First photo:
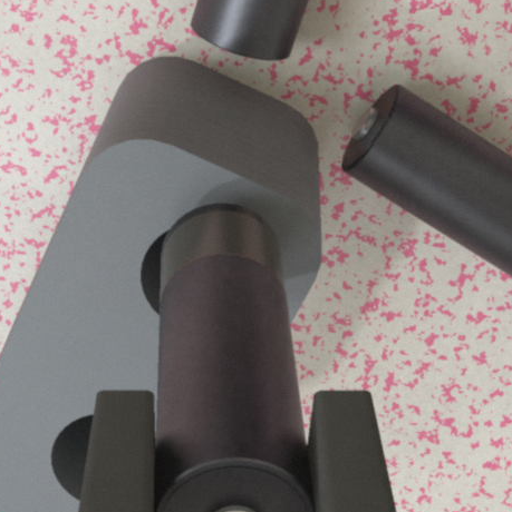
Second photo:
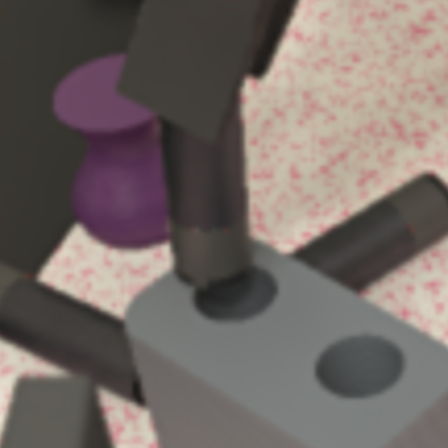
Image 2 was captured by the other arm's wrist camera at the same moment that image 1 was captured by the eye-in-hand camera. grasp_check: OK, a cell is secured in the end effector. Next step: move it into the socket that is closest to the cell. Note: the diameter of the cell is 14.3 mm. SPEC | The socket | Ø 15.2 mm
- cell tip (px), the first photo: [220, 254]
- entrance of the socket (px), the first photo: [201, 278]
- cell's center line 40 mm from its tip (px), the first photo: [231, 456]
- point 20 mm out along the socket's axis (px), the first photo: [189, 355]
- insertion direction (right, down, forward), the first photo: [0.08, -0.43, 0.90]
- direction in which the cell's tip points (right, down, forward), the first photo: [0.00, -0.49, 0.87]
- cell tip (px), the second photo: [212, 265]
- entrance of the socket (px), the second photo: [235, 292]
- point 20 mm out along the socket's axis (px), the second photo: [217, 206]
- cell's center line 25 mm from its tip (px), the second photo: [203, 149]
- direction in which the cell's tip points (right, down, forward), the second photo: [-0.03, 0.80, 0.60]
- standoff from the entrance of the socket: 3 mm
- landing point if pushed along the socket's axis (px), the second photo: [215, 279]
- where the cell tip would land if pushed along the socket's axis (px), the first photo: [222, 243]
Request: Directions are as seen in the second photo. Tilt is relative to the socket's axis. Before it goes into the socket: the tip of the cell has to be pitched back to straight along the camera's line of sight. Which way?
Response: Away from the lens
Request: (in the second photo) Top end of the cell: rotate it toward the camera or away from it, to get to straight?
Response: Toward
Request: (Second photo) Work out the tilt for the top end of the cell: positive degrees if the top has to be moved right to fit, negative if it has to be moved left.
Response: -6°
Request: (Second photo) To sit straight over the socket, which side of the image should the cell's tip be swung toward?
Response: Right
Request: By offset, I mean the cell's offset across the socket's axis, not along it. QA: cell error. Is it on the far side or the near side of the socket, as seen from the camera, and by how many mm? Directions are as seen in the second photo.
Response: Far side, 5 mm
